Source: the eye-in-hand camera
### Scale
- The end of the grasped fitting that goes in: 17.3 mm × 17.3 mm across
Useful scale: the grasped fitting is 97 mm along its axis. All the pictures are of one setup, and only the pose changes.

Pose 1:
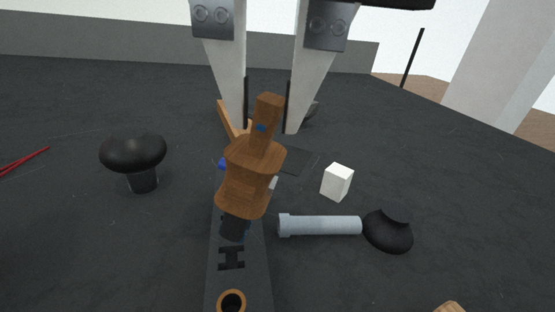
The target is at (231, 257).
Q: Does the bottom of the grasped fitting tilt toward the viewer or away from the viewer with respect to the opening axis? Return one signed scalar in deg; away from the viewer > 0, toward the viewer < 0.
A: 0

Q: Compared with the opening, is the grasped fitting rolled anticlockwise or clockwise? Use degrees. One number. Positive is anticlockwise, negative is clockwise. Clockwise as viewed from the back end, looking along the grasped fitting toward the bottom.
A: -23
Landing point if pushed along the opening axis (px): (234, 245)

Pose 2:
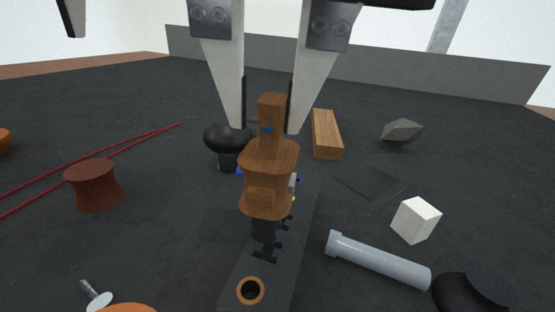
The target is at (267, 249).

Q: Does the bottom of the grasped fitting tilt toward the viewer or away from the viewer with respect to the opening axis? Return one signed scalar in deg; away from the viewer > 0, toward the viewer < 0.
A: 0

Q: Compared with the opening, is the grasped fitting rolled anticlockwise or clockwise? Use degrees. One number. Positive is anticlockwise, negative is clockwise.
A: +6
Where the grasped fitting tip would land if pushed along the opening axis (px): (265, 243)

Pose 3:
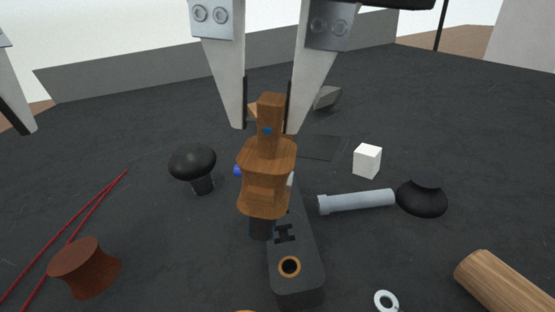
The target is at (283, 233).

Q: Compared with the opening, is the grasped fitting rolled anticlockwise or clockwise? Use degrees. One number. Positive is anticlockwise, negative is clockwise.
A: -16
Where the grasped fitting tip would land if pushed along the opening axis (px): (269, 256)

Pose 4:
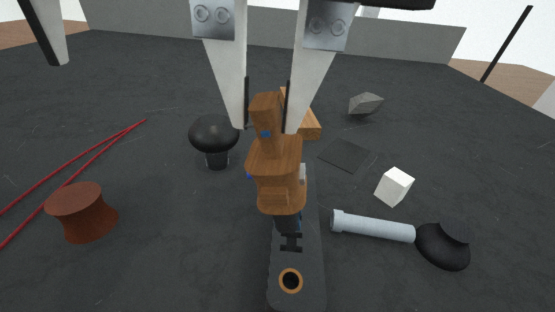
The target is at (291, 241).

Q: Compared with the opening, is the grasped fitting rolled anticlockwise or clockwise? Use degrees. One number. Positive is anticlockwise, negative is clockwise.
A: -4
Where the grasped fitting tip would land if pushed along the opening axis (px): (286, 240)

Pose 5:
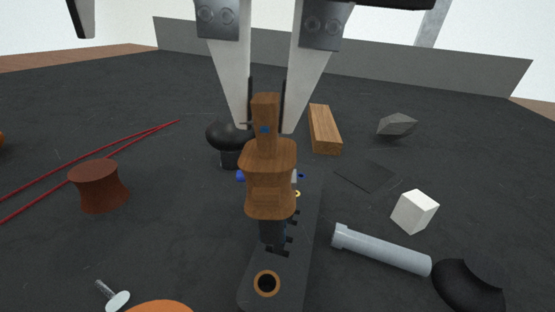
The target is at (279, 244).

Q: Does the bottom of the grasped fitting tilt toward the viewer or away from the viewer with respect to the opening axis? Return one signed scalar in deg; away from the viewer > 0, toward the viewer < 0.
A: -2

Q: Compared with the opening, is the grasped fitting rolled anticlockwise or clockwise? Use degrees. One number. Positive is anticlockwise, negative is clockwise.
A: +11
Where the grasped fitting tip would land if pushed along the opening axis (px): (272, 246)

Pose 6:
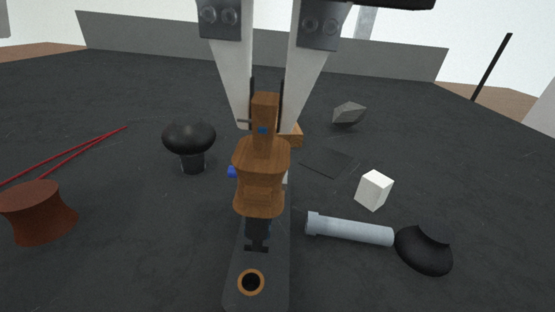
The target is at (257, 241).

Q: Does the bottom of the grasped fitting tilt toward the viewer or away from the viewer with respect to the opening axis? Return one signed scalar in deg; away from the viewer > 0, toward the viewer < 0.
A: 0

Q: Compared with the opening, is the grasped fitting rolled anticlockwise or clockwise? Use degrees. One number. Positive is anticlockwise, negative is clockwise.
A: 0
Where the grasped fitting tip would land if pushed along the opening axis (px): (257, 241)

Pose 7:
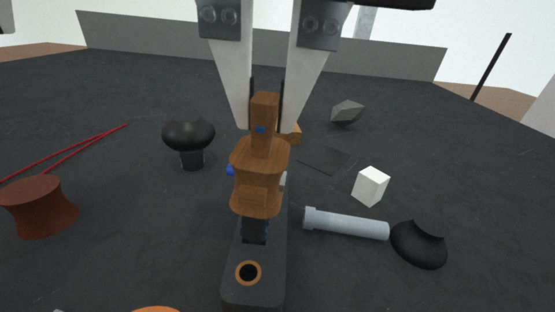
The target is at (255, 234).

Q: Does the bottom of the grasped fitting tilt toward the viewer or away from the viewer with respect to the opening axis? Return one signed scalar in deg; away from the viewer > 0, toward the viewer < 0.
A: 0

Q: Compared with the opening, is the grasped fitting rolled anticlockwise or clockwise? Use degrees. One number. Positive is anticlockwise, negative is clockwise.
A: -5
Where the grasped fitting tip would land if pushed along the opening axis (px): (254, 240)

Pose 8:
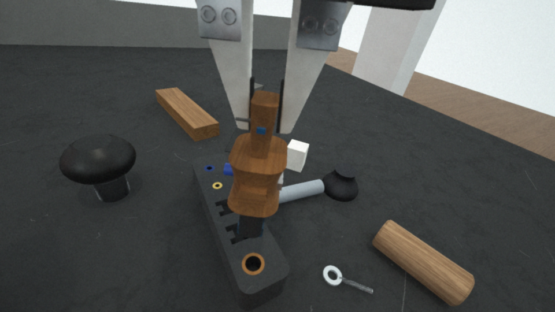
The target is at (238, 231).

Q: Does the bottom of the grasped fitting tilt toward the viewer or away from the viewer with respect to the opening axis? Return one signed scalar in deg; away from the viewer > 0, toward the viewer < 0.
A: -2

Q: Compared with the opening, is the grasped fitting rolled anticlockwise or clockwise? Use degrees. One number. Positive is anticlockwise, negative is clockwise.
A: -33
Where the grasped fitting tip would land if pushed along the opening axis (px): (249, 247)
